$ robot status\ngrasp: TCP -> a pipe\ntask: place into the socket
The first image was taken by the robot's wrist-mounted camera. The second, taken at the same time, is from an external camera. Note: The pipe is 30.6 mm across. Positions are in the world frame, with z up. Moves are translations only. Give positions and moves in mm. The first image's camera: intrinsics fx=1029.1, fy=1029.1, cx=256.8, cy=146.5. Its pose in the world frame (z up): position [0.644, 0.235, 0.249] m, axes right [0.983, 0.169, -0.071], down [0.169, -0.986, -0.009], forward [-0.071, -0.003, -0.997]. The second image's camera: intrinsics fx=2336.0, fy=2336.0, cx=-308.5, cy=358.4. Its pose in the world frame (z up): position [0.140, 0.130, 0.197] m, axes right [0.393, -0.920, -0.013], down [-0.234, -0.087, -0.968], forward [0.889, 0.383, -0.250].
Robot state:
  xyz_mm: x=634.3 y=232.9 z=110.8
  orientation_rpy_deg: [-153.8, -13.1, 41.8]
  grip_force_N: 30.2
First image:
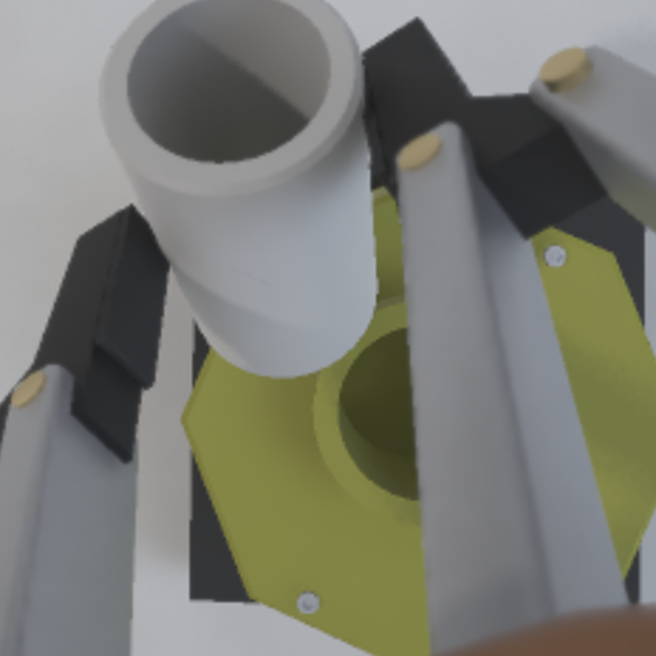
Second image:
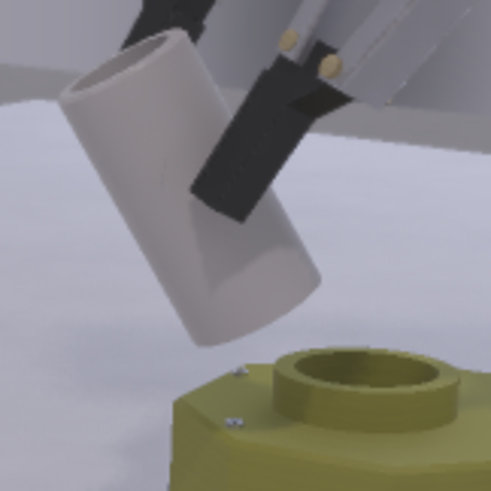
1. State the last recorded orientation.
[-153.8, -13.1, 41.8]
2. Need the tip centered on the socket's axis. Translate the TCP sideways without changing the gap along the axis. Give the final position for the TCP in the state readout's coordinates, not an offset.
x=663.0 y=212.6 z=110.8
